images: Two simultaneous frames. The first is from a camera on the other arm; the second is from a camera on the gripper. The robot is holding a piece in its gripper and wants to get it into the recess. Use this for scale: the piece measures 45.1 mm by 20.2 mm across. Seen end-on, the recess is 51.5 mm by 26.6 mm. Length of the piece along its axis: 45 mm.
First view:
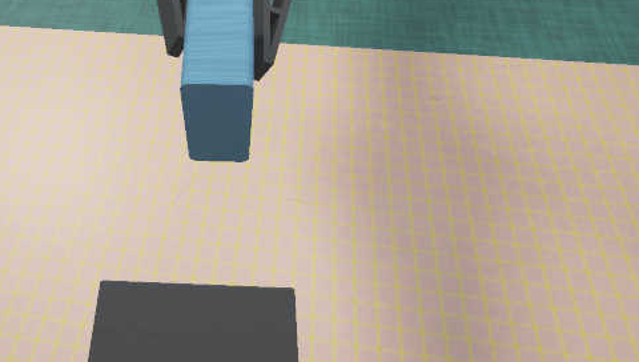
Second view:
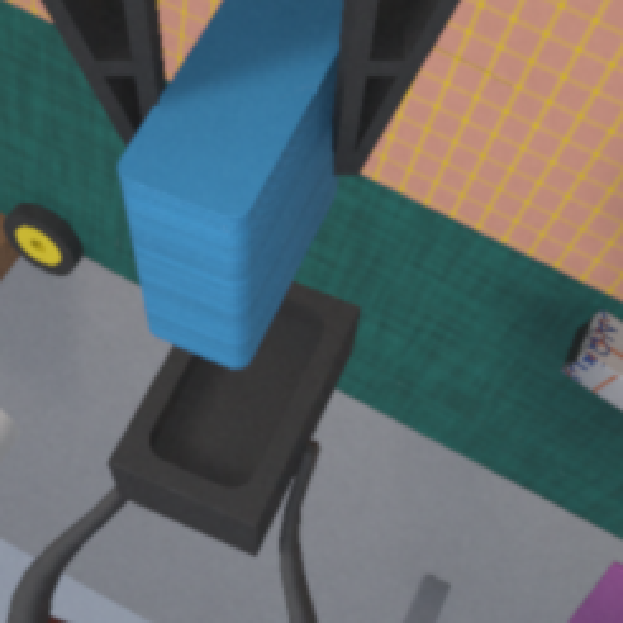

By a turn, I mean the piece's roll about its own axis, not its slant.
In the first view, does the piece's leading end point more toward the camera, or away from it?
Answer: Toward
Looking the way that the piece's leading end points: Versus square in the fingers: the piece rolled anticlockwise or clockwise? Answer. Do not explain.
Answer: Clockwise
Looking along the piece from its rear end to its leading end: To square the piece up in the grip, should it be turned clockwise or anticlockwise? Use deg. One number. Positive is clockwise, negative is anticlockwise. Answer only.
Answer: -24.6
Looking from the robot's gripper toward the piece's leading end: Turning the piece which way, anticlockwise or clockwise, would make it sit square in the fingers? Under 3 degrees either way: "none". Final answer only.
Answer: Anticlockwise
